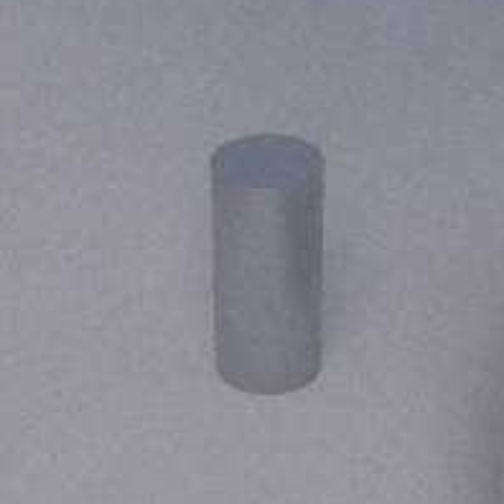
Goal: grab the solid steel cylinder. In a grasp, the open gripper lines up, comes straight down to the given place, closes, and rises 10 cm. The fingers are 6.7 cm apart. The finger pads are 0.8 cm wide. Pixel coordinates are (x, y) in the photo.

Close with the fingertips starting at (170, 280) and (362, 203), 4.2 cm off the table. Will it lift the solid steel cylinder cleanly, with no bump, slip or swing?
Yes
